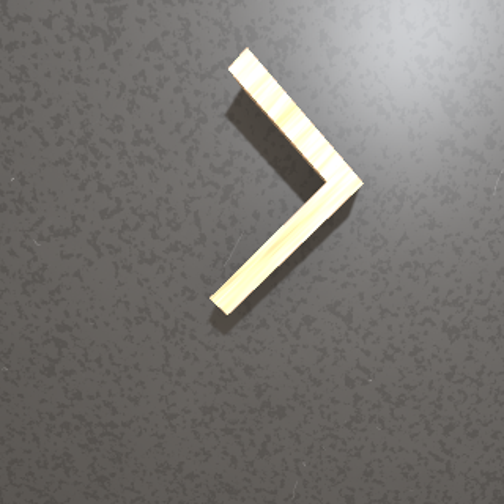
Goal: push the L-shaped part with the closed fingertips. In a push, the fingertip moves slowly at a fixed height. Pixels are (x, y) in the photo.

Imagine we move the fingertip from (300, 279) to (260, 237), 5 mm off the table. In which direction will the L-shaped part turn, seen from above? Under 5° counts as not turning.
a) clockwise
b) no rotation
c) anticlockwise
a
